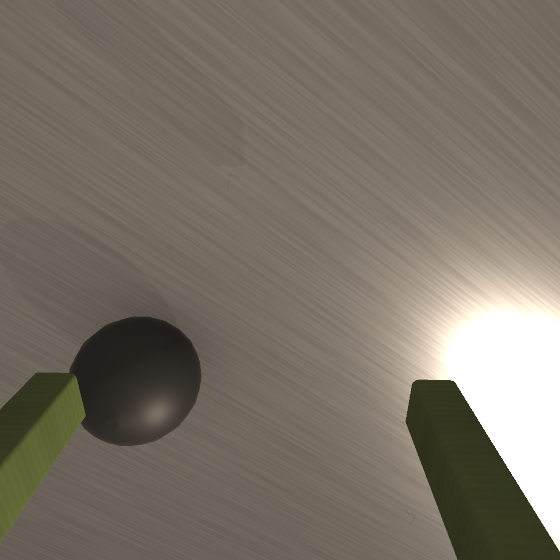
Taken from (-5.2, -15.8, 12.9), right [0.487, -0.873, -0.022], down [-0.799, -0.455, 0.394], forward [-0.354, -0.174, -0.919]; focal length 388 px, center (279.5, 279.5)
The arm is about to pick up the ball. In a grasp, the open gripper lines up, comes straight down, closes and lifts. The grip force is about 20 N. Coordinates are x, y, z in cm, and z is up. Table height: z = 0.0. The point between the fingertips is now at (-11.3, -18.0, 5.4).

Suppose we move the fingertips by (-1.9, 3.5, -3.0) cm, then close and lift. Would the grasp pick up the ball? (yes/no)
no

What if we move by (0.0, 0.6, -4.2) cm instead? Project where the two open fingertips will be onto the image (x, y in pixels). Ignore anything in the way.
(126, 306) and (359, 310)
